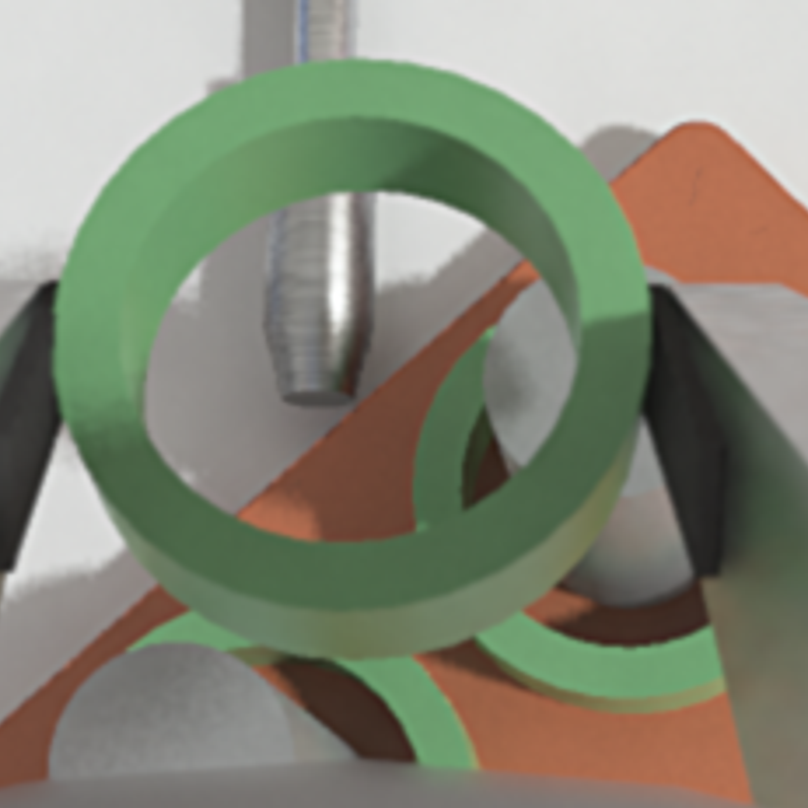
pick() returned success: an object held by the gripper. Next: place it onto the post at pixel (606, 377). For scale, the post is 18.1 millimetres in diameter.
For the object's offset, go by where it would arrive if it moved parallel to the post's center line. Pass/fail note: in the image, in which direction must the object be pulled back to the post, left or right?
Right
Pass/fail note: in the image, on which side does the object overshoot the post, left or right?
Left
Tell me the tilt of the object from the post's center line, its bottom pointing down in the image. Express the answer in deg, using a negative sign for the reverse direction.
7
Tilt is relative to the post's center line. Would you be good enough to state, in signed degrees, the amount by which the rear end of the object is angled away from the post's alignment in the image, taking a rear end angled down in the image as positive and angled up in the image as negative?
-7°
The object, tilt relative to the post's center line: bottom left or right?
left
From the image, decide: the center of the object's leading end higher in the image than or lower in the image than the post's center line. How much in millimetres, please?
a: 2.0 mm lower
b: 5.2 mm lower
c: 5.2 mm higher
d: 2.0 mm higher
b
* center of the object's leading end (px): (360, 387)
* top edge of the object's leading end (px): (361, 137)
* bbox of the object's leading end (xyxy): [81, 137, 642, 661]
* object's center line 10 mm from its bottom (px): (350, 328)
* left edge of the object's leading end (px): (82, 389)
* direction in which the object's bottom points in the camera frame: [0.07, 0.41, 0.91]
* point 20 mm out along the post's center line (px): (593, 301)
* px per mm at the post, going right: 13.7
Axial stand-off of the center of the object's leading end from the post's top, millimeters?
Hard to tell from nearly end-on: about 11 to 31 mm. A look from the side would help.
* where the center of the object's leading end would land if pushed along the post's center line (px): (396, 453)
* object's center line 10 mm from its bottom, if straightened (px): (338, 347)
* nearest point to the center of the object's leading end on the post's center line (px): (593, 301)
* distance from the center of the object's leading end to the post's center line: 16.4 mm
